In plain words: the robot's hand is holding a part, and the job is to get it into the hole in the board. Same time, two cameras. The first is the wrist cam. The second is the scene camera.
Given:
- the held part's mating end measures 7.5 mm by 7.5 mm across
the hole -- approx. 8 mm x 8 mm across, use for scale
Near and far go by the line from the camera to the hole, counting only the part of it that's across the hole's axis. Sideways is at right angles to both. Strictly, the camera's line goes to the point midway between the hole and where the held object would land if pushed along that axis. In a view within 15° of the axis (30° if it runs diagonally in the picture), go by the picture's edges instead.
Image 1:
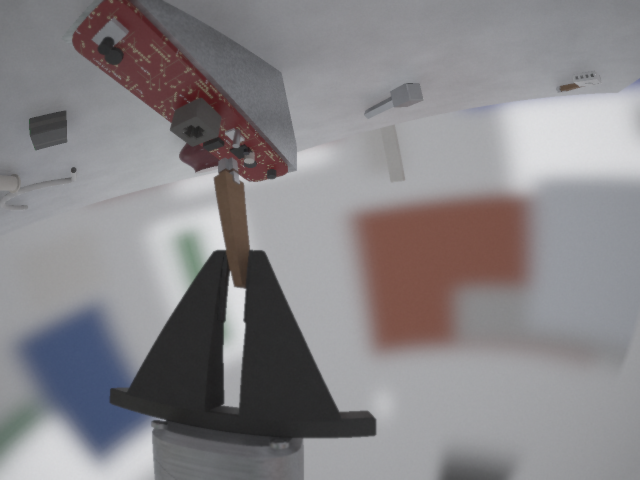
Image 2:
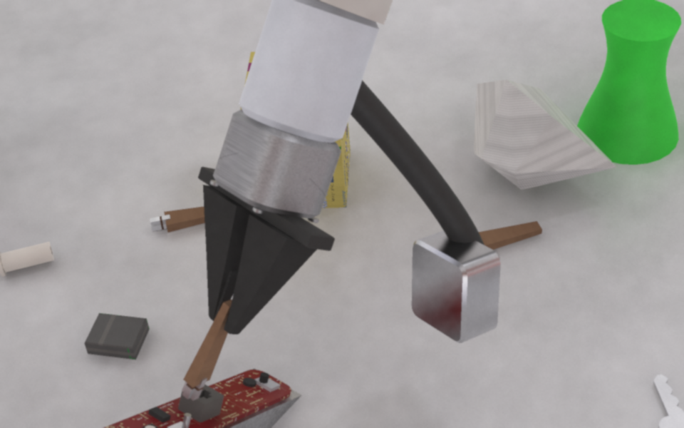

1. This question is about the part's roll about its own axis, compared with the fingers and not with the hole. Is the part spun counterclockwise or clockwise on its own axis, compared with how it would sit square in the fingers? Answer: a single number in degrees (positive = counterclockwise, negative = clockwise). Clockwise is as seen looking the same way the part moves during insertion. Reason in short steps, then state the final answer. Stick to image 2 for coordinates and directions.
Across its tip, its midline runs from (183, 389) to (195, 399)
Square in the fingers, that would run from (186, 389) to (193, 400)
So it's rolled about 22° counterclockwise
Answer: 22
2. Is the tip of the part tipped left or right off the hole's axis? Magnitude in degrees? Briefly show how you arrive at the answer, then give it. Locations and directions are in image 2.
Tip at (189, 394)
30 mm back along its center line: (213, 342)
If it were straight, that would be at (202, 334)
The difference has a component of 12.1 px right
At about 2.3 px/mm, that's 12.1 / 2.3 = 5.3 mm
Its rear end leans asin(5.3 / 30) = 10° that way, so its tip points left
Answer: Left, 10°
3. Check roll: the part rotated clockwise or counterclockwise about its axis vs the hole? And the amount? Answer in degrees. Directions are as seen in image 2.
Counterclockwise, 3°
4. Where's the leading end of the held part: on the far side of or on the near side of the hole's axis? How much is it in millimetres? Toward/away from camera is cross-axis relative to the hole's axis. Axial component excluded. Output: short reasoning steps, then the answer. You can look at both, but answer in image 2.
Image 2: tip at (189, 394), hole at (203, 393)
Image 1: tip at (227, 163), hole at (194, 132)
Let g be the gap along the axis, d the offset away from image 2's camera, and s the offset to the right in image 2
s ≈ -5.7 mm
In image 2 it looks -1.9 mm out along the axis: 0.88 g + 0.47 d = -1.9
In image 1 it looks 15.9 mm across the axis (right is positive): -0.99 d + 0.12 s = 15.9
Solving: g = 6.8 mm, d = -16.8 mm
Answer: Near side, 16.8 mm
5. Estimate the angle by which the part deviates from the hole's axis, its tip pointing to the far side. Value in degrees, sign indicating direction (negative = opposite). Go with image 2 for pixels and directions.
7
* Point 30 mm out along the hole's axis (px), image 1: (182, 203)
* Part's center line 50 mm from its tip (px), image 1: (243, 282)
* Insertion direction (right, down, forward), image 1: [-0.05, -0.96, 0.26]
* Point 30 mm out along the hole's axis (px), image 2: (215, 335)
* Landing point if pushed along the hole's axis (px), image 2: (186, 408)
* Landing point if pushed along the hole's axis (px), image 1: (228, 149)
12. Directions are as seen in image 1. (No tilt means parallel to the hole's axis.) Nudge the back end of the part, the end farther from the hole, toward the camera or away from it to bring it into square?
Away from it
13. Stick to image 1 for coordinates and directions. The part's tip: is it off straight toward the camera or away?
Away, by 9°.
